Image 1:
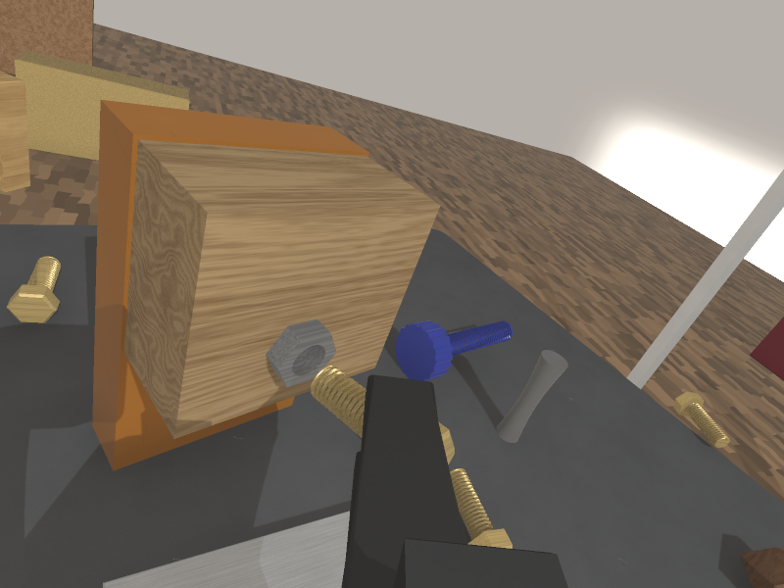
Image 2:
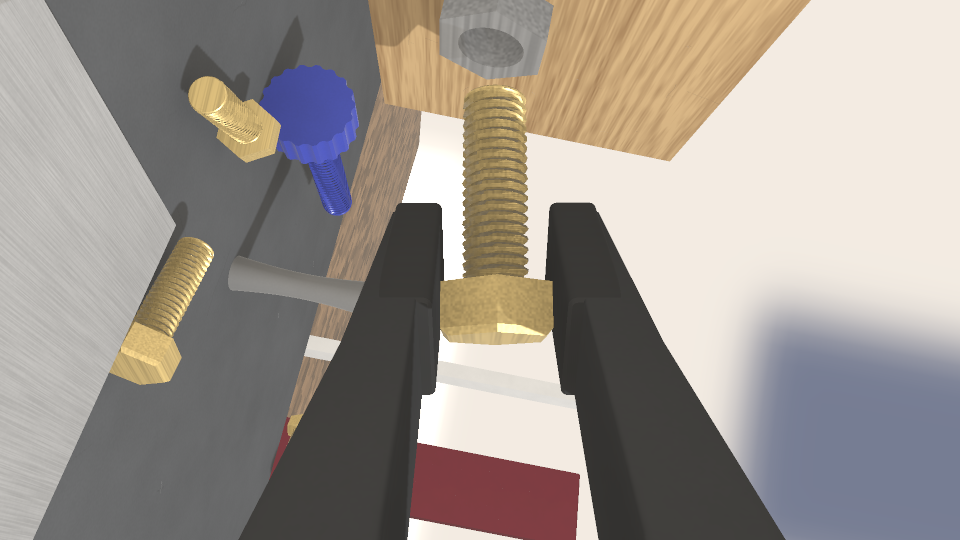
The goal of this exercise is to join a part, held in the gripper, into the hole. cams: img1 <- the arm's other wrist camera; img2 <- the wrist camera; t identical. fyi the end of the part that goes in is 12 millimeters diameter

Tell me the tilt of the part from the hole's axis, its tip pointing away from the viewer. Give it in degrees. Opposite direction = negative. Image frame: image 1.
+8
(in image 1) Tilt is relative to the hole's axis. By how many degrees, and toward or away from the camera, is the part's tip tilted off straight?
8 degrees, away from the camera.
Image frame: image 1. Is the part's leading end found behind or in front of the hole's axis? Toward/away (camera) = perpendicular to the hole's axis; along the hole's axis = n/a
In front
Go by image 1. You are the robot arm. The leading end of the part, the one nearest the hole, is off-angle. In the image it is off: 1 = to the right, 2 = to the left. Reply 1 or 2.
2
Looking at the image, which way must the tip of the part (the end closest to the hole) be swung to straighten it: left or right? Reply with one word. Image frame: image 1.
right
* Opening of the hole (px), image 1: (309, 360)
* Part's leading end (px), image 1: (324, 381)
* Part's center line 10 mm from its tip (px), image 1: (345, 397)
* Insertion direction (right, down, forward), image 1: [-0.64, -0.56, 0.52]
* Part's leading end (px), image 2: (494, 99)
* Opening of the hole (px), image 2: (490, 48)
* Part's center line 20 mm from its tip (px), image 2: (495, 200)
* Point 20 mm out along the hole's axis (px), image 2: (471, 140)
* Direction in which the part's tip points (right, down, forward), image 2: [0.00, -0.97, 0.22]
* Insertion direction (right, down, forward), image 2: [0.19, -0.95, 0.24]
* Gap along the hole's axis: 1.22 cm
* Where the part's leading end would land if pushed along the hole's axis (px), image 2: (506, 42)
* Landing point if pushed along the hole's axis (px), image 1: (303, 356)
